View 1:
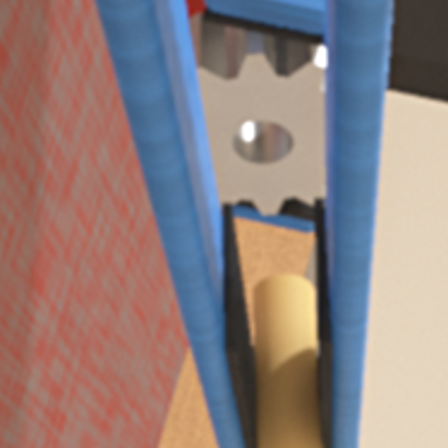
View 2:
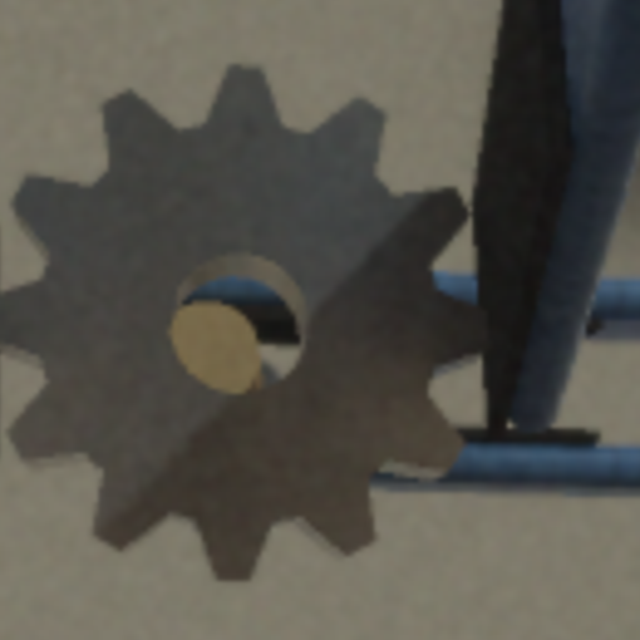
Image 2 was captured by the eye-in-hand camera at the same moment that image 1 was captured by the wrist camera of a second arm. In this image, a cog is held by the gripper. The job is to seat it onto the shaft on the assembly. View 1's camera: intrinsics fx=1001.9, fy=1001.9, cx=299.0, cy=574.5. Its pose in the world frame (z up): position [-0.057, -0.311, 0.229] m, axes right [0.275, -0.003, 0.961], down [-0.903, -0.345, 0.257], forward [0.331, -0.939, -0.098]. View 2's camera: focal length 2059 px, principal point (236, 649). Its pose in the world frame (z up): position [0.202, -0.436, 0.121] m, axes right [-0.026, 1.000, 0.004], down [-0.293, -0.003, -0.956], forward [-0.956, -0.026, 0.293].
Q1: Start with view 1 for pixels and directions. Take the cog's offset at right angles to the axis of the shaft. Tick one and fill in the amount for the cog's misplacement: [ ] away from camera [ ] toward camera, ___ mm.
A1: Toward camera, 3 mm

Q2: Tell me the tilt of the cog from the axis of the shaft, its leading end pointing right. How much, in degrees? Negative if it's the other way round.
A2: 0

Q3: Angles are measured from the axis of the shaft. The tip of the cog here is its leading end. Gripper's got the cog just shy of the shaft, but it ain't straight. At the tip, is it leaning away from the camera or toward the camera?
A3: Away

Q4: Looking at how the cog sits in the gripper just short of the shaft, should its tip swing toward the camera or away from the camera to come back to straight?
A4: Its tip should swing 3° toward the camera.
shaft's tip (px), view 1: (282, 293)
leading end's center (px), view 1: (262, 143)
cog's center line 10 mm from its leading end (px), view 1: (261, 93)
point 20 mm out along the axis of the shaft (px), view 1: (278, 190)
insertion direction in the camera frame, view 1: [0.04, 0.94, -0.34]
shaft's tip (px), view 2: (206, 355)
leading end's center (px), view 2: (234, 341)
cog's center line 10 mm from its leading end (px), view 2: (239, 323)
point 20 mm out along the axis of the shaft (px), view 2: (196, 325)
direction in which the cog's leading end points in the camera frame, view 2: [-0.03, -0.02, 1.00]
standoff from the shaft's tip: 27 mm
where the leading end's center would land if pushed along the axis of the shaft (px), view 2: (242, 379)
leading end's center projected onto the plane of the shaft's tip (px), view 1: (268, 280)
